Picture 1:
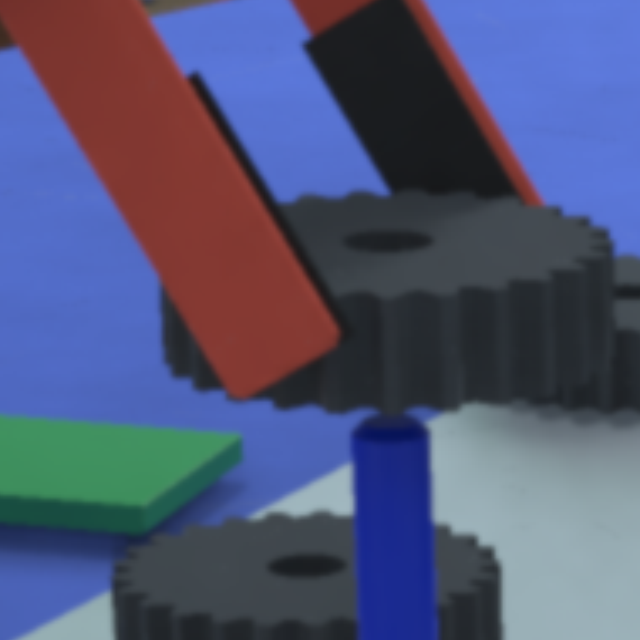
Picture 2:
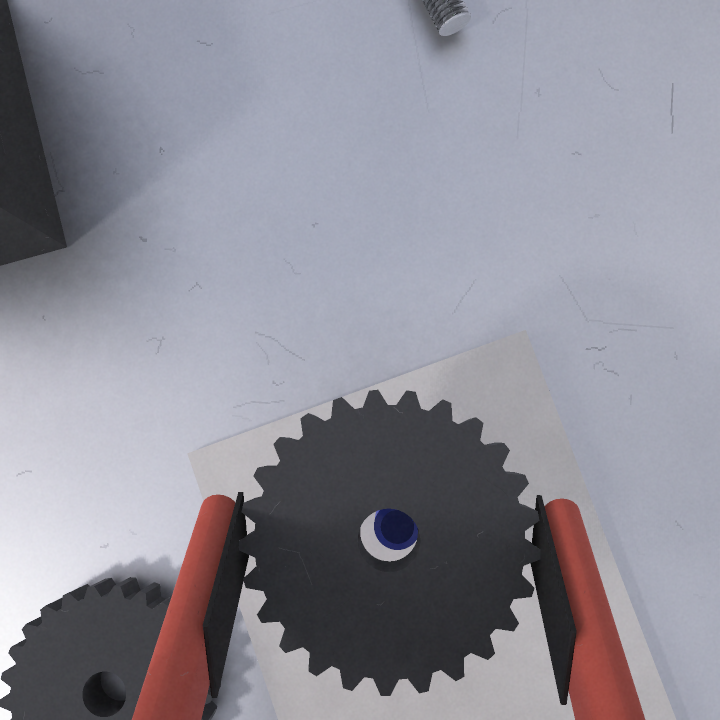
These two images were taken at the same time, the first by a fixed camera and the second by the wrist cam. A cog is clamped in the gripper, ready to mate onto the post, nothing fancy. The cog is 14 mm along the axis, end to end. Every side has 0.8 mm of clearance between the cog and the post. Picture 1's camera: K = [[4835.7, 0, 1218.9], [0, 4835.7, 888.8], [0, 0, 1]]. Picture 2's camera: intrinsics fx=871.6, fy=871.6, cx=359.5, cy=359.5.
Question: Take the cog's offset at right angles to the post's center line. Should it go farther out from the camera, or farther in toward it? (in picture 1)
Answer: Farther in toward the camera, 1.6 mm.
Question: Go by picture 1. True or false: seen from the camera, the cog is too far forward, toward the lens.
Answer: False
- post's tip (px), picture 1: (390, 420)
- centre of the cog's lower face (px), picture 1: (391, 355)
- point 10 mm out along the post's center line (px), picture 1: (386, 339)
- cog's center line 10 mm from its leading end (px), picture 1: (388, 272)
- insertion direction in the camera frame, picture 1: [-0.03, 0.93, 0.36]
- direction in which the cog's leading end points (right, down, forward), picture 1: [-0.03, 0.93, 0.36]
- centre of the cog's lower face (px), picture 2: (389, 532)
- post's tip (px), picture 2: (397, 526)
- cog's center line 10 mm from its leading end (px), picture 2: (389, 537)
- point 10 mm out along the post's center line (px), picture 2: (397, 532)
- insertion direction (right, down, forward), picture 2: [0.03, 0.09, 1.00]
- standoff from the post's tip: 7.6 mm
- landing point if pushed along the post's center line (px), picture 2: (389, 528)
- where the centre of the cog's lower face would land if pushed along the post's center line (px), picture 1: (393, 416)
